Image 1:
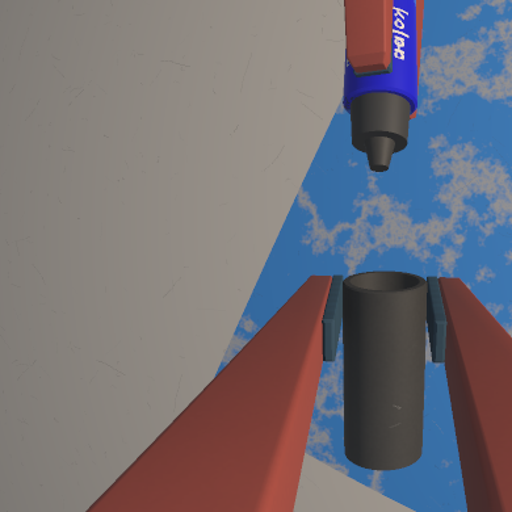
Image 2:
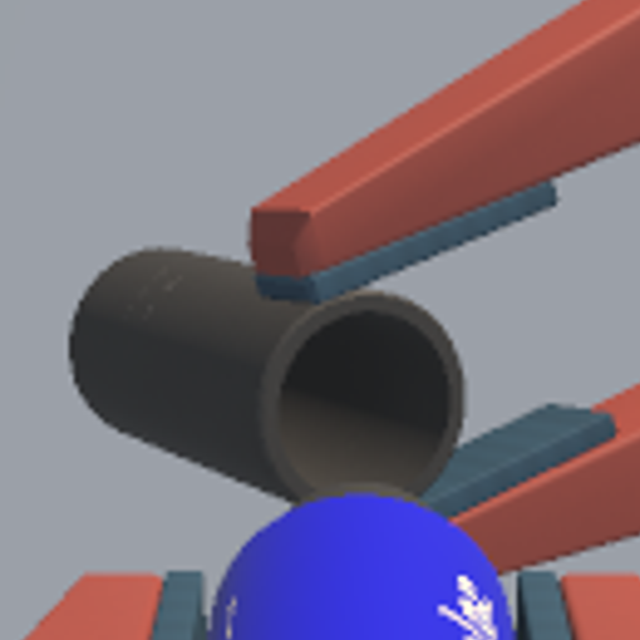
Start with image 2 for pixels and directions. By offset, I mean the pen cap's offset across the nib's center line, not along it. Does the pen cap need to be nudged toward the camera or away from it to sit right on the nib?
Away from it
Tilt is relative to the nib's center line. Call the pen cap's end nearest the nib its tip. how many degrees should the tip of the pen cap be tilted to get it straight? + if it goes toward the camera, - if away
-7°
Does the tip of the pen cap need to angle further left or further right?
Further left
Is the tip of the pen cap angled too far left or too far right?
Too far right
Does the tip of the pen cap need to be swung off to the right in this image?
No.
